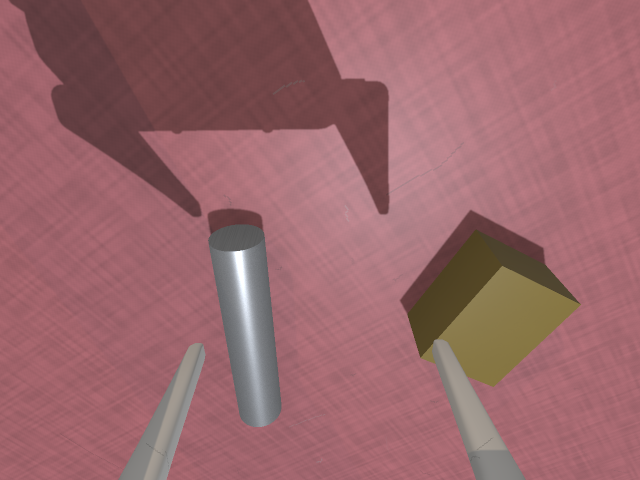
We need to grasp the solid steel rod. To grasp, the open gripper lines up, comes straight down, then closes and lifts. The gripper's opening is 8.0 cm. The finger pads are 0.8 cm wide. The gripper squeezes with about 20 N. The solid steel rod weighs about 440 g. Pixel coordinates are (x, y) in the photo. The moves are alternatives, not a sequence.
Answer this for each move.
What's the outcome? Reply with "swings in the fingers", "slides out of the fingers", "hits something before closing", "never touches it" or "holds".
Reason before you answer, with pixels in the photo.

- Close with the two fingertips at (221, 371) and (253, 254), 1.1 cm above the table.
Way in: a finger hits the solid steel rod at (243, 265).
Answer: hits something before closing

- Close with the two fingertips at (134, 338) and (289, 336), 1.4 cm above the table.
Way in: clear.
The fingers overlap it by 1.1 cm from their tips.
Width at the pads: 2.4 cm
Once gripped, the pads press on it about 5° from head-on.
Weight: about 440 g
Center of mass: (250, 334), 0.1 cm horizontally from the middle of where it's gripped
The pads can hold that.
Answer: holds

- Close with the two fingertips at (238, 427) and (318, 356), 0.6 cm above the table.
Way in: clear.
The fingers overlap it by 1.9 cm from their tips.
They meet a corner or a slope.
That's too steep for friction to hold.
Answer: slides out of the fingers
